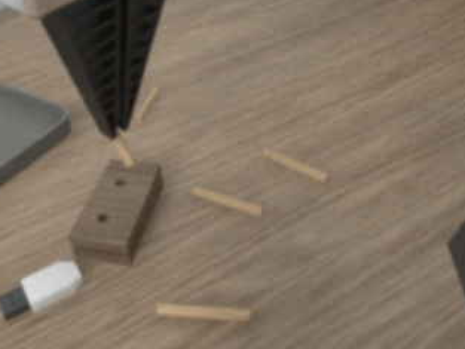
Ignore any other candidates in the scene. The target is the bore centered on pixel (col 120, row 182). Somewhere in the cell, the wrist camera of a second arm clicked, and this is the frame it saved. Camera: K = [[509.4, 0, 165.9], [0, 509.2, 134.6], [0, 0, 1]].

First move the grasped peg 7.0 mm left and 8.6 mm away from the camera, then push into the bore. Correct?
Not yet. Swing the grasped peg's upper end 17° right and 24° towards the camera, pivoting on its leading end. Then make that move, and guide it straight in.
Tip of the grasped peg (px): [131, 164]
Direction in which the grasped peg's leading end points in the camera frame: [0.45, 0.87, 0.22]
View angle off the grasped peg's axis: 76°
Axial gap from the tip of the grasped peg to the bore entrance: 17.0 mm
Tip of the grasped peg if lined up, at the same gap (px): [115, 157]
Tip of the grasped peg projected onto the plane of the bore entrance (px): [136, 190]
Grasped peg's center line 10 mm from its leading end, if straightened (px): [128, 148]
